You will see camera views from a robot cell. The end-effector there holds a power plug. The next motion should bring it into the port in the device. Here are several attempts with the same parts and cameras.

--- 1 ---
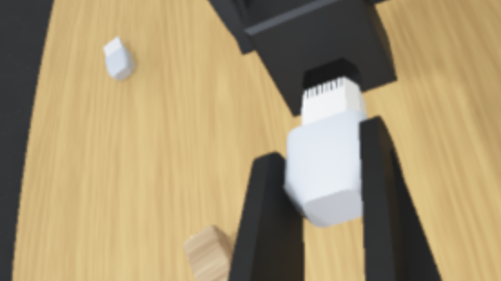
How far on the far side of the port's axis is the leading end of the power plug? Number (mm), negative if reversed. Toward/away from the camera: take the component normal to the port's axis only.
0

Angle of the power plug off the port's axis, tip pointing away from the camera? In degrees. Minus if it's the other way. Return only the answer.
0

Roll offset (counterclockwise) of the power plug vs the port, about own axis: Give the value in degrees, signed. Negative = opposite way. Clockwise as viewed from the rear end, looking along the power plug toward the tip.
0

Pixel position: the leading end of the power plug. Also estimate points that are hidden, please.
(331, 97)

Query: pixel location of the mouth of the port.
(330, 78)

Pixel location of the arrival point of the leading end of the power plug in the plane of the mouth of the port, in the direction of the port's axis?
(330, 78)

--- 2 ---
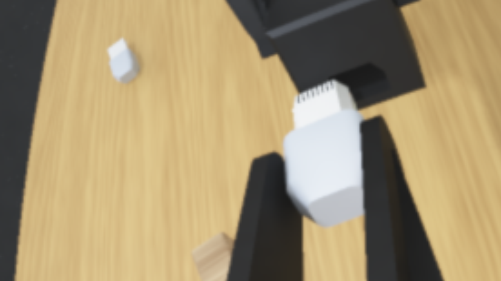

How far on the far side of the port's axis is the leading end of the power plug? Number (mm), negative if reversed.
+4

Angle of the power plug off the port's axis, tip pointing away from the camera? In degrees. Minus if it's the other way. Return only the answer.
+2

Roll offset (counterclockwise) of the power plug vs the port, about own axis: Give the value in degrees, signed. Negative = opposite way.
0

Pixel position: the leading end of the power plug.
(321, 101)

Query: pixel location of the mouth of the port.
(356, 84)

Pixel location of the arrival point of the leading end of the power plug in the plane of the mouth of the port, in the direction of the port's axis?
(321, 99)

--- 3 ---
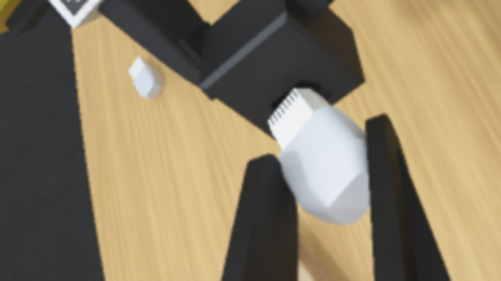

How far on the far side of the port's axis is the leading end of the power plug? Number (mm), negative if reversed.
-1

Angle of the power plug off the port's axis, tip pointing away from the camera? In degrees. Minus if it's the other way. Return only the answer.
+13

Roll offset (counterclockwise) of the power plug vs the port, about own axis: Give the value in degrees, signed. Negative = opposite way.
+3

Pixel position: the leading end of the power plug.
(293, 112)

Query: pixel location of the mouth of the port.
(298, 102)

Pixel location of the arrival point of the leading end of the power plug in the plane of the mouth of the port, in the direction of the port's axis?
(292, 100)

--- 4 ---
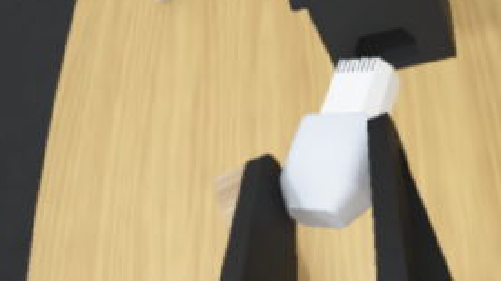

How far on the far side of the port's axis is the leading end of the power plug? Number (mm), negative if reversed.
+3

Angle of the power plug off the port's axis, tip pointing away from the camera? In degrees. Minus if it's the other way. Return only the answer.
-14

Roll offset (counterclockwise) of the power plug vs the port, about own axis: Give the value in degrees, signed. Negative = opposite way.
+3

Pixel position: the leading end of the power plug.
(366, 70)

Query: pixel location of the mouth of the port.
(385, 47)

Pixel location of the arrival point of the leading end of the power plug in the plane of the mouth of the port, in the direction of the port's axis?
(367, 56)

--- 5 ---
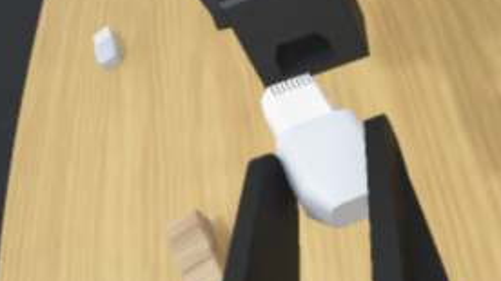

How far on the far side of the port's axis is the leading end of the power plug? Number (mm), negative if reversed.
+3

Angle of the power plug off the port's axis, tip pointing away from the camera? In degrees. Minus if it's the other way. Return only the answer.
-5

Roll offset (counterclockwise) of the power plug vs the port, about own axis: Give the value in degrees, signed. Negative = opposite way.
-15

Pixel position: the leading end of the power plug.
(289, 93)

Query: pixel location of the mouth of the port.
(303, 52)

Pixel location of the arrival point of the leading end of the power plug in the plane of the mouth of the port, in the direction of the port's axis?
(291, 61)

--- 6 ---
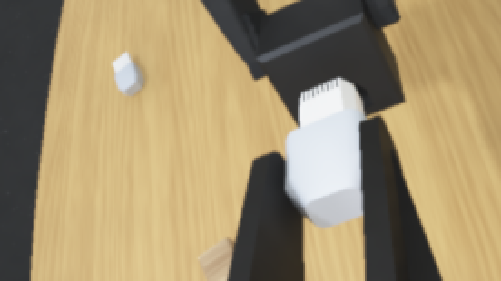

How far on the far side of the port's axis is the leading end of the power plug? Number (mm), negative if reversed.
-8

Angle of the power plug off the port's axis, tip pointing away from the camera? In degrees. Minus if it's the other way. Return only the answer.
0

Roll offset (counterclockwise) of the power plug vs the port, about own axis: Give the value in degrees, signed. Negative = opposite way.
+1

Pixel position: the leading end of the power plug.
(327, 98)

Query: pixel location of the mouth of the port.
(340, 102)

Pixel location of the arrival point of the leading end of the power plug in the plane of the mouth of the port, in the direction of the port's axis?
(326, 78)
